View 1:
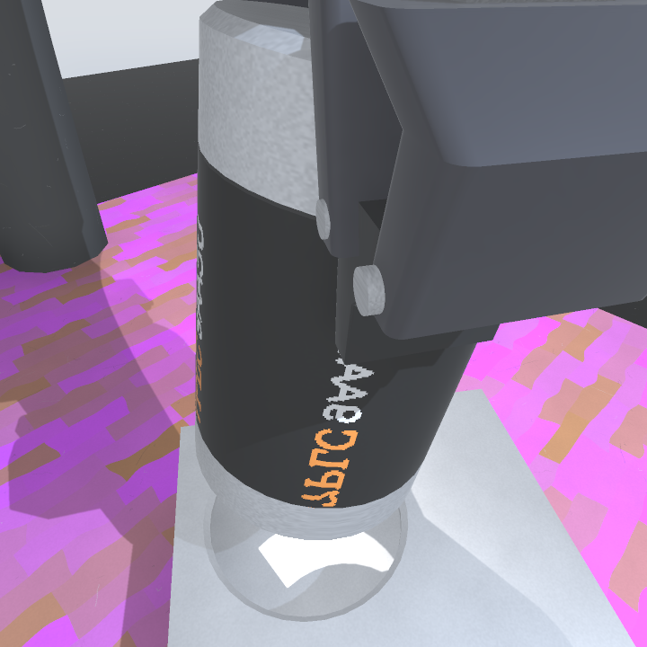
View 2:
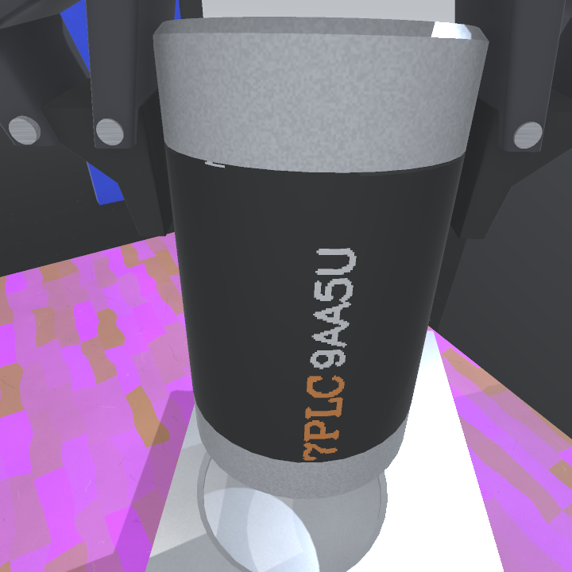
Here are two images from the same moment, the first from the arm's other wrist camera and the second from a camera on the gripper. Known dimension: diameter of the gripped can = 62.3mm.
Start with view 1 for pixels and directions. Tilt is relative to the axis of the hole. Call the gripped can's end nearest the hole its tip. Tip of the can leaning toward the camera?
Yes
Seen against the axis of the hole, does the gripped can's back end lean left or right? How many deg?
right, 8 degrees
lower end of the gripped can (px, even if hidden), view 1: (307, 439)
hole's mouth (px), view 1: (306, 509)
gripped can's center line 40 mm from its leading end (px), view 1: (332, 329)
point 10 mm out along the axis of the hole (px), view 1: (306, 493)
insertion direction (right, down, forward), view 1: [-0.02, 0.78, 0.63]
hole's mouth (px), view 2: (292, 477)
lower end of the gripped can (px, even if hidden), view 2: (300, 410)
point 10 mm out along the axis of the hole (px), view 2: (293, 462)
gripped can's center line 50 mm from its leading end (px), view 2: (307, 263)
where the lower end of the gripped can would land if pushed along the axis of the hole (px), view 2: (295, 476)
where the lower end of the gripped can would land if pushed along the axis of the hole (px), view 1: (307, 512)
